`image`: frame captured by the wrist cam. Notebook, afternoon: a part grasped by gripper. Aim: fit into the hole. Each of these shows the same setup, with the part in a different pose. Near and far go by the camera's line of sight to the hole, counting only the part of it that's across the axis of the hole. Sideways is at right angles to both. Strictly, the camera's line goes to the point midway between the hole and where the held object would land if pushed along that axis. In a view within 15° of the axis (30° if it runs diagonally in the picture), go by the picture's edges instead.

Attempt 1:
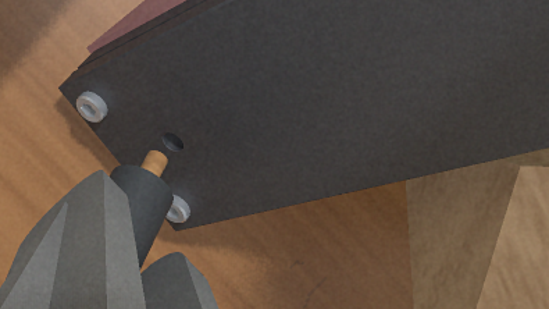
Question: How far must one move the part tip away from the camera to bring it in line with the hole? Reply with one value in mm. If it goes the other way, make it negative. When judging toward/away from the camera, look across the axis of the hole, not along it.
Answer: -2
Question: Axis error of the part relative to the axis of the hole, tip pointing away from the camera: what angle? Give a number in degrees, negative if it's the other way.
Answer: -3
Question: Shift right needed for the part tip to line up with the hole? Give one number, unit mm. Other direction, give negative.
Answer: 0

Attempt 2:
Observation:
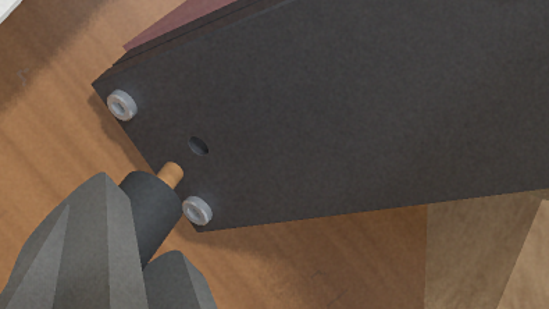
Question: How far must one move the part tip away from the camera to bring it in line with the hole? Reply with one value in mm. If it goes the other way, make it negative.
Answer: -1
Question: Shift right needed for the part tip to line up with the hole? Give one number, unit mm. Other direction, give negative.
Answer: 0

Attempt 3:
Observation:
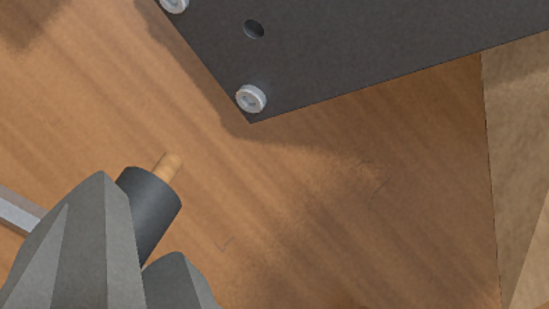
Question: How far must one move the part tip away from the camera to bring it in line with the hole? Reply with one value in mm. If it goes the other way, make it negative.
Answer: -8
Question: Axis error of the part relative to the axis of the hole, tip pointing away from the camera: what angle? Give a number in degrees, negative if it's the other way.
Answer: -10

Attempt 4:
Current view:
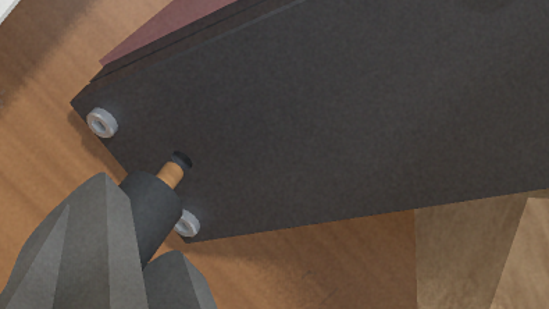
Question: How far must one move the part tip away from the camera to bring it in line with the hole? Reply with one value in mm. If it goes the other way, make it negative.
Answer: 0
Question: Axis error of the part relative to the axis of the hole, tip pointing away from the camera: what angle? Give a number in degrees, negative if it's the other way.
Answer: 0
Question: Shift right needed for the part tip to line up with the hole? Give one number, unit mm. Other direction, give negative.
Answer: 0

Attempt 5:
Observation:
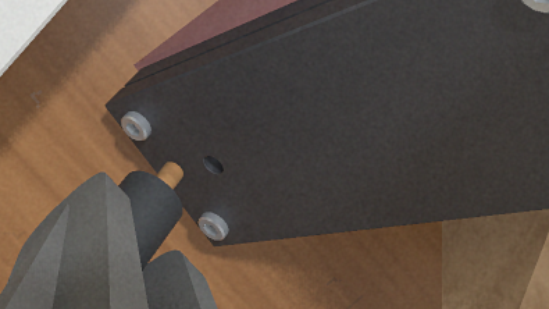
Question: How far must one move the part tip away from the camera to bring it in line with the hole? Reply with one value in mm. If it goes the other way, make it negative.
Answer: 2
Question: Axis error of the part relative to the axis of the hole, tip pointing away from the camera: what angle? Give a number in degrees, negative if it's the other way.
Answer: 1
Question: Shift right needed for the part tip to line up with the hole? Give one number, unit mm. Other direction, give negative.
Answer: 4

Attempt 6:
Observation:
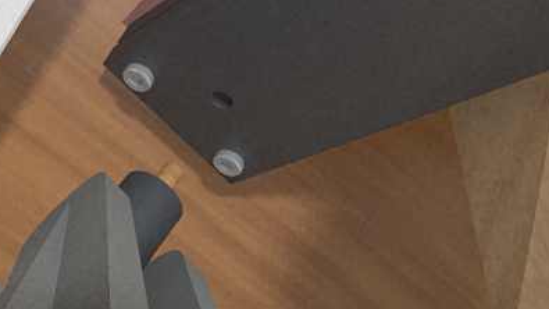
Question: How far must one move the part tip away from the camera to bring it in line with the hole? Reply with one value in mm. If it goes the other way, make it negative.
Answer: -3
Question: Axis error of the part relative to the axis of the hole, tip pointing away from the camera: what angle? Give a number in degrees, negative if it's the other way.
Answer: 0
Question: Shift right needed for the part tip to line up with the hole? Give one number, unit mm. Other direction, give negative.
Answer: 1

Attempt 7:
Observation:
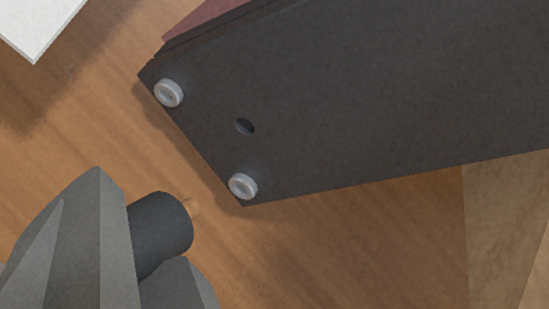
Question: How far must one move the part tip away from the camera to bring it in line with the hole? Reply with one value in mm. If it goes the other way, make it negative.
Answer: -1
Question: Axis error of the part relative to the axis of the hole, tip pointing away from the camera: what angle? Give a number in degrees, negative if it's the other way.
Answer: 13
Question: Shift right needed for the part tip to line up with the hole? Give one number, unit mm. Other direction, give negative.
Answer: -1

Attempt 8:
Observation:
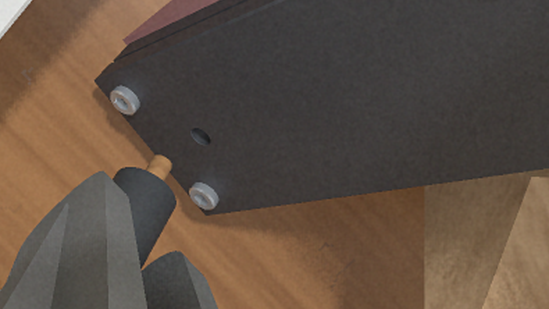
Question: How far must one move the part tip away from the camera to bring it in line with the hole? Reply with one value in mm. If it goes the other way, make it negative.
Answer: 2
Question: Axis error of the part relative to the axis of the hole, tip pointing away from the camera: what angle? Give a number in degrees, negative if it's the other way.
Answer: 5
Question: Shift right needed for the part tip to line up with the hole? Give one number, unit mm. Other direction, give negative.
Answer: 2
